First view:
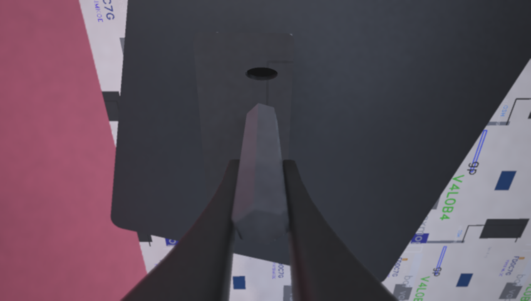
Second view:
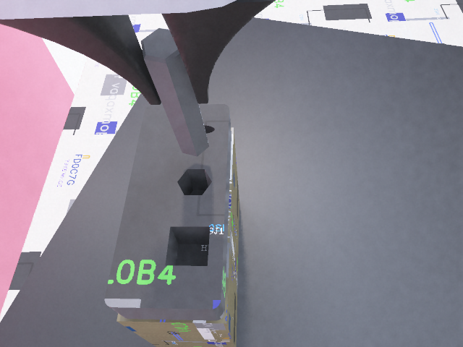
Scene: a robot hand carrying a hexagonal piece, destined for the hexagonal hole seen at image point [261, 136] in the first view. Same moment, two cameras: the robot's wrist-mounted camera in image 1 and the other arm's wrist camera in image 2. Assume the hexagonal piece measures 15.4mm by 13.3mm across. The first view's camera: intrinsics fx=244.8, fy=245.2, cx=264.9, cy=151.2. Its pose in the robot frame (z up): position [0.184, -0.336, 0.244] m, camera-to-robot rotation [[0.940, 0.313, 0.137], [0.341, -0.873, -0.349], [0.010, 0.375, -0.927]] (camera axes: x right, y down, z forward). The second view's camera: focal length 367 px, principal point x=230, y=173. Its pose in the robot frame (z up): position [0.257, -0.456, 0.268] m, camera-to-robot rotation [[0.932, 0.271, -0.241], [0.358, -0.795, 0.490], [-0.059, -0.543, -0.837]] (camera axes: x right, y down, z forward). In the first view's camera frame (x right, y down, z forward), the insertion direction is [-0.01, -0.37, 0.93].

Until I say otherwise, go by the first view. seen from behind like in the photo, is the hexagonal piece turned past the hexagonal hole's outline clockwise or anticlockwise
clockwise

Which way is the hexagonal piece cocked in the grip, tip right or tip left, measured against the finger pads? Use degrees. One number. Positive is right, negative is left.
-0.1

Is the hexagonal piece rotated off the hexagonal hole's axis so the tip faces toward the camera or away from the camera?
Toward

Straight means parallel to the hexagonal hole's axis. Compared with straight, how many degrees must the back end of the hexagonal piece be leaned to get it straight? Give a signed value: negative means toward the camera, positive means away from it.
-9.6°

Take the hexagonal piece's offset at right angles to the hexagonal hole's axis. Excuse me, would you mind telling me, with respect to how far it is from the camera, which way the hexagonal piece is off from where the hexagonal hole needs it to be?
Too near the camera
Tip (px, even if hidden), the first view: x=262, y=117
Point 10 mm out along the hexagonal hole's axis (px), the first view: x=261, y=143
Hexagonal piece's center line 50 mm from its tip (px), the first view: x=261, y=181
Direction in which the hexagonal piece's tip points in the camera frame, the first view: [-0.01, -0.52, 0.85]
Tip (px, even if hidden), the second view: x=194, y=143
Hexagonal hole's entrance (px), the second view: x=194, y=181
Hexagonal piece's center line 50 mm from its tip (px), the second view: x=173, y=79
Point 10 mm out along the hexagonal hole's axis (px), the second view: x=191, y=170
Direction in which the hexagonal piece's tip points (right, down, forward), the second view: [0.06, 0.40, 0.92]
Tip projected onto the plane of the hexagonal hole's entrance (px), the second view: x=197, y=158
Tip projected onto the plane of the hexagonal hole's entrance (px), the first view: x=262, y=111

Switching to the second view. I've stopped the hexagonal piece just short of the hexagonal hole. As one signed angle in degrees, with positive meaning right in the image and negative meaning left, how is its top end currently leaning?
-2.7°

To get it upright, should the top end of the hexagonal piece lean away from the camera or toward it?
away

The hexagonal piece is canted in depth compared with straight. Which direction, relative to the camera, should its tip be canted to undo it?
Toward the camera
